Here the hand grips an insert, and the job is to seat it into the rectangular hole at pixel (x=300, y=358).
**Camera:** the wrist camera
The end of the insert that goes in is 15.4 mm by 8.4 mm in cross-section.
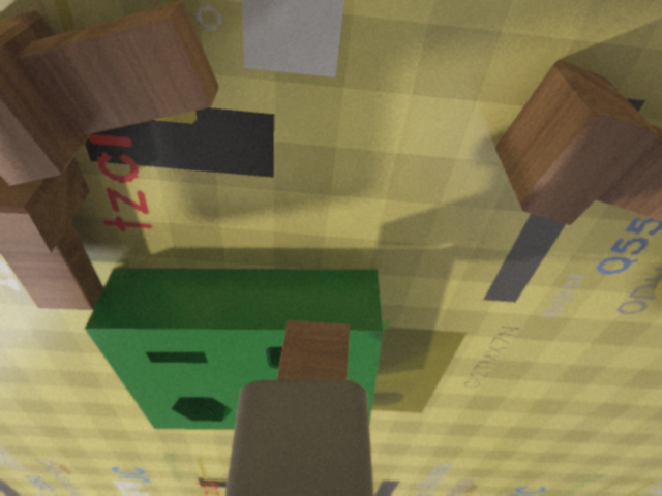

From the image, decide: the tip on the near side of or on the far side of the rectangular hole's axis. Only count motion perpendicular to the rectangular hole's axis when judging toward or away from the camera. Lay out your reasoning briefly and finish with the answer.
Tip at [318, 332], rectangular hole at [300, 358]
Gap along the axis ≈ 3.0 mm
Pushed straight in, it lands at [318, 322]
Its miss has a component of 37.0 px to the near side
Scale that way ≈ 2.07 px/mm
Offset = 37.0 / 2.07 = 17.9 mm
Final answer: Near side
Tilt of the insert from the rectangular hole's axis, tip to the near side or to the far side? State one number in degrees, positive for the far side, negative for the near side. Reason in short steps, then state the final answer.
If it were straight, the insert would be seen about 56° from end-on
It's seen about 56° from end-on
Its back end leans 56 - 56 = 0°
Final answer: 0
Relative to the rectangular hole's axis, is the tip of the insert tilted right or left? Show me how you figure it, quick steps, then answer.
Tip at [318, 332]
10 mm back along its center line: [314, 368]
If it were straight, that would be at [317, 368]
The difference has a component of 2.8 px left
At about 4.29 px/mm, that's 2.8 / 4.29 = 0.7 mm
Its back end leans asin(0.7 / 10) = 4° that way, so its tip points right
Final answer: Right
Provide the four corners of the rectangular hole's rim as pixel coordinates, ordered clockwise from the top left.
[266, 347], [330, 348], [331, 368], [270, 367]
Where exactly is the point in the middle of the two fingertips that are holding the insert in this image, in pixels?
[306, 421]
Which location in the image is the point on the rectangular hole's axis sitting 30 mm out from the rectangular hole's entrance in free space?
[292, 470]
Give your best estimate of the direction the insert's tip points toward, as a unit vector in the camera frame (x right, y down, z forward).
[0.08, -0.72, 0.69]
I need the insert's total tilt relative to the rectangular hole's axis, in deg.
4 degrees
